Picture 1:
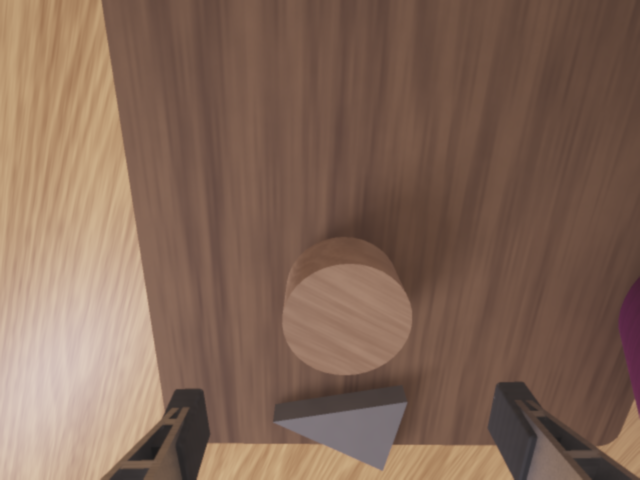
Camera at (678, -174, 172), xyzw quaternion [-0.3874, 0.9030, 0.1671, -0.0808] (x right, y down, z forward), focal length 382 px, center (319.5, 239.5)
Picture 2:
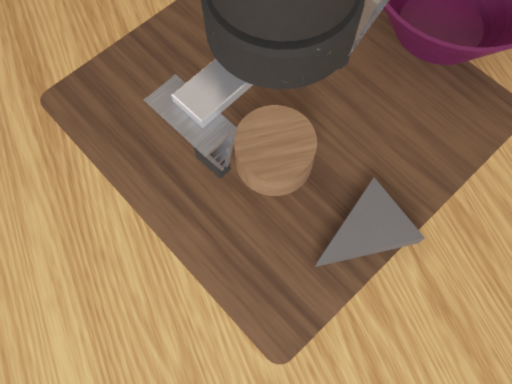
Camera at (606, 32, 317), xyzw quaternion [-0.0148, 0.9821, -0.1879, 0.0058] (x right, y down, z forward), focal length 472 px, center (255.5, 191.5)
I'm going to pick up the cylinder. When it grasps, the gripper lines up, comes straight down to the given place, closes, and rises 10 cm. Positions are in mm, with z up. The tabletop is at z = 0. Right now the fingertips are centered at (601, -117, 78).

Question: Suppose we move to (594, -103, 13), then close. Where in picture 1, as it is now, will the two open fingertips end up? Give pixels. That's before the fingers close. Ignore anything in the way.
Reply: (233, 331) and (418, 327)

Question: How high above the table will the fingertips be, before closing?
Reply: 13 mm

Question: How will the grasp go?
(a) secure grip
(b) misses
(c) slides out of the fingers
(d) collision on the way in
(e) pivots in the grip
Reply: a
